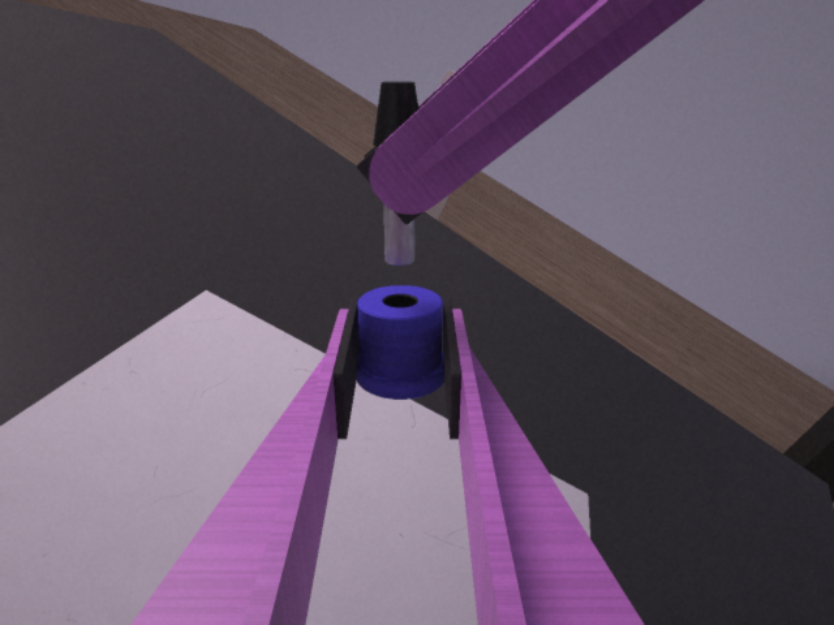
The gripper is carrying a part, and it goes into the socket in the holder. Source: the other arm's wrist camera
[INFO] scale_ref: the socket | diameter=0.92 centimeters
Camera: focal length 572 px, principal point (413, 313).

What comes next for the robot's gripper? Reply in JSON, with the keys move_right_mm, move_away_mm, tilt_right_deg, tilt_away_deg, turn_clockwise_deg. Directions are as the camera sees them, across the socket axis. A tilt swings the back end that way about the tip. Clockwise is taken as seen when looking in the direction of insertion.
{"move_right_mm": 0.0, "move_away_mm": 0.0, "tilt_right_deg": 0, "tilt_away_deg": 0, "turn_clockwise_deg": 0}

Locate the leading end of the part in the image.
(399, 260)

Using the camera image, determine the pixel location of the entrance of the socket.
(400, 300)

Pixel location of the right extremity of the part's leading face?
(414, 260)

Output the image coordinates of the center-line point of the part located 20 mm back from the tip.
(399, 185)

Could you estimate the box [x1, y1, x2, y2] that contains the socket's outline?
[383, 294, 416, 307]

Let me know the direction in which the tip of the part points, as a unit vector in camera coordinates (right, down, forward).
[0.00, 0.91, 0.41]

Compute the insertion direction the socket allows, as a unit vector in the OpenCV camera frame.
[0.00, 0.91, 0.41]

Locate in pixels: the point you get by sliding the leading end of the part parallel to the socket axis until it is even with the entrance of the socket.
(400, 300)

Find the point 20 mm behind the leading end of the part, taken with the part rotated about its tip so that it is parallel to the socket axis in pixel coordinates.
(399, 185)

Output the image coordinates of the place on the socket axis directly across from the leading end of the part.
(399, 260)
